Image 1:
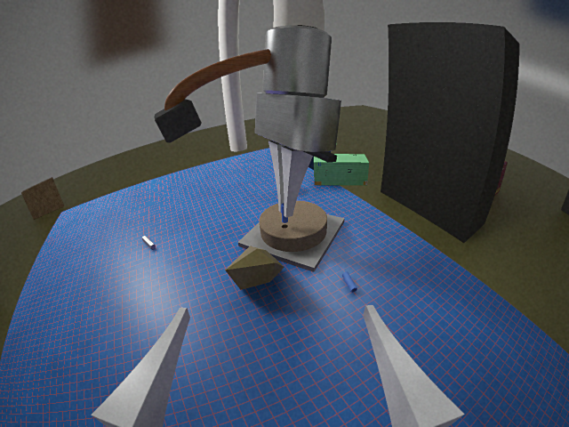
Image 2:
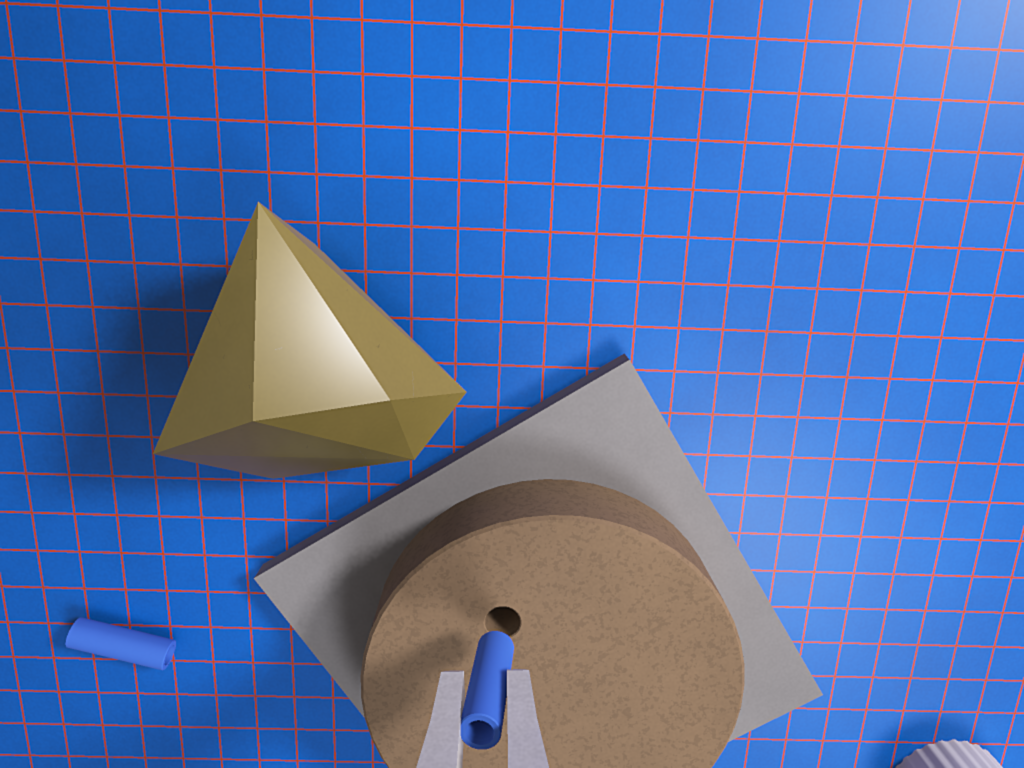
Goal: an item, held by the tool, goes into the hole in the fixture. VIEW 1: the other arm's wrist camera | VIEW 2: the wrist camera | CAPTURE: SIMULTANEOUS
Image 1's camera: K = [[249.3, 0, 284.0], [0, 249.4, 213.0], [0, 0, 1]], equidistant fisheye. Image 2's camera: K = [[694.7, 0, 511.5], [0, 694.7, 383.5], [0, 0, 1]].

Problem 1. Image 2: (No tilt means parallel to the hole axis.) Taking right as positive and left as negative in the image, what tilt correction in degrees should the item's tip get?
-6°

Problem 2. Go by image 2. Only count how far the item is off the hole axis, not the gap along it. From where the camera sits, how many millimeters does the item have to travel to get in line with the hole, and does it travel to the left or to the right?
1 mm, to the right
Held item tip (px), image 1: [285, 221]
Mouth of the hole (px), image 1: [284, 226]
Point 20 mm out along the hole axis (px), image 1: [283, 212]
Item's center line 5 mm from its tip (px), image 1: [284, 217]
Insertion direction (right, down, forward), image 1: [0.07, 0.84, 0.54]
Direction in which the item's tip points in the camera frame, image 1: [0.02, 0.79, 0.62]
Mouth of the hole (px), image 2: [502, 622]
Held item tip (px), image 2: [495, 646]
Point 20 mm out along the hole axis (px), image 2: [502, 684]
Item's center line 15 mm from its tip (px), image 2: [486, 696]
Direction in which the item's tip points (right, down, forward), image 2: [0.09, -0.25, 0.96]
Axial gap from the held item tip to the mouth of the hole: 8 mm
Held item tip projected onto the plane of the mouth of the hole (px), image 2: [496, 623]
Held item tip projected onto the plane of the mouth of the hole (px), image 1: [285, 226]
